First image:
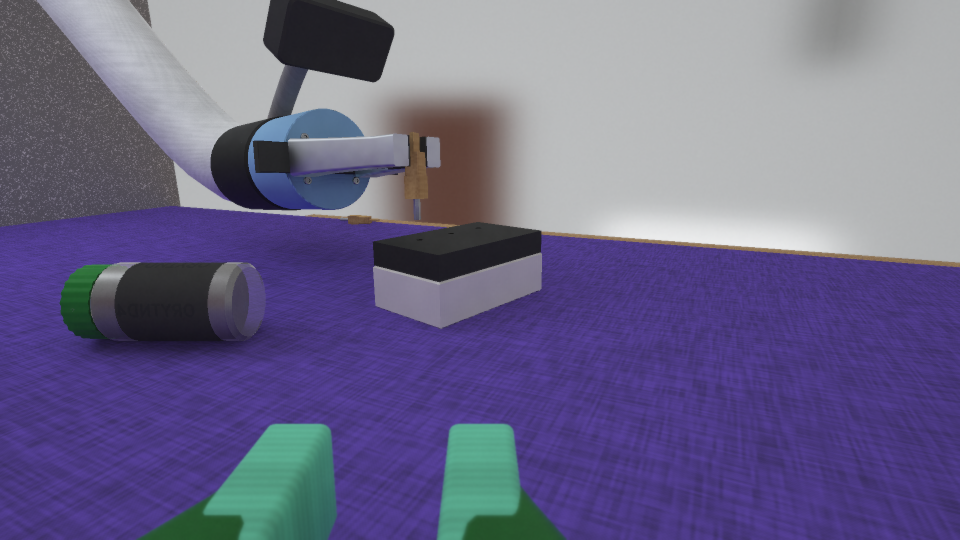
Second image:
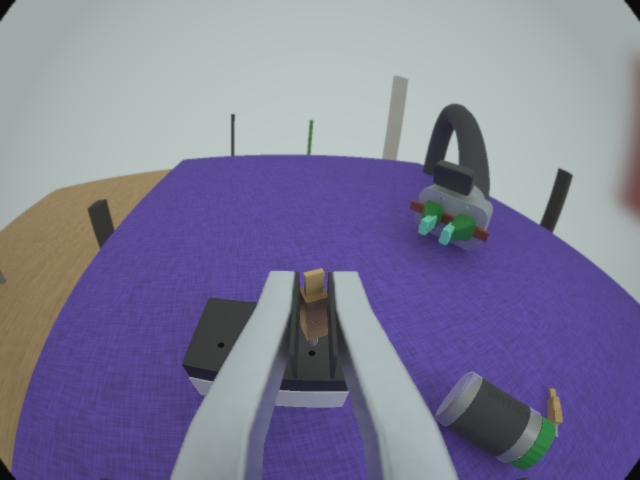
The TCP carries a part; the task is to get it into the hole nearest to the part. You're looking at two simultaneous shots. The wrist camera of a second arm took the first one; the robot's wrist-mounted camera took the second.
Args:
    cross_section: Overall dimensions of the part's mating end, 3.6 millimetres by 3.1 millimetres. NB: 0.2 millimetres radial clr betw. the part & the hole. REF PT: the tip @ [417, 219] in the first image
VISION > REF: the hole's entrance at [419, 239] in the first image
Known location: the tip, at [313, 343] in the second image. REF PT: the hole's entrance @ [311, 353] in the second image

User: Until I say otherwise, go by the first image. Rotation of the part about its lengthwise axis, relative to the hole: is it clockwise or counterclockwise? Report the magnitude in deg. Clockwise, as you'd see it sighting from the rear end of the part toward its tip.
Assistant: Unclear from this view: probably between 11° counterclockwise and 48° counterclockwise. A closer look or another angle would help.
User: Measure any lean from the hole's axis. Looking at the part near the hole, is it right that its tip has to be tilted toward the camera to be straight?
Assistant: No
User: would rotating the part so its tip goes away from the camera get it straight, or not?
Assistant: yes
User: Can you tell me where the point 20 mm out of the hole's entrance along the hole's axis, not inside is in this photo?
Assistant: [418, 202]
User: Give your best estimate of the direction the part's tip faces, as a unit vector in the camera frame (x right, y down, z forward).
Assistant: [0.02, 0.99, 0.16]
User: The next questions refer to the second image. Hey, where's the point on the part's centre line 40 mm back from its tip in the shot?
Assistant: [314, 281]
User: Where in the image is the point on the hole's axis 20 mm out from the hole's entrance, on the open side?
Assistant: [314, 328]
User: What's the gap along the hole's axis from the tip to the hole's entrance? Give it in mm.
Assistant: 10.7 mm
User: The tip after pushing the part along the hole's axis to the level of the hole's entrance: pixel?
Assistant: [312, 355]
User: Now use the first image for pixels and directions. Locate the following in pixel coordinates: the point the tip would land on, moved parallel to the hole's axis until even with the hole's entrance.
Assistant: [418, 239]
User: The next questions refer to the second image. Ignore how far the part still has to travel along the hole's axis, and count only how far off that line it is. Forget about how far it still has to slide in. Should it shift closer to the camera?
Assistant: No
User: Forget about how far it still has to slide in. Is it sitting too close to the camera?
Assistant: Yes
